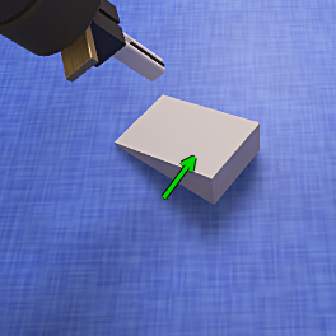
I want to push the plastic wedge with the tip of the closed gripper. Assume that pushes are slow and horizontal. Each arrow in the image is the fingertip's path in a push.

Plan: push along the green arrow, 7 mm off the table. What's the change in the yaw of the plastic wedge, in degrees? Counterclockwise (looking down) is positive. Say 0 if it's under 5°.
0
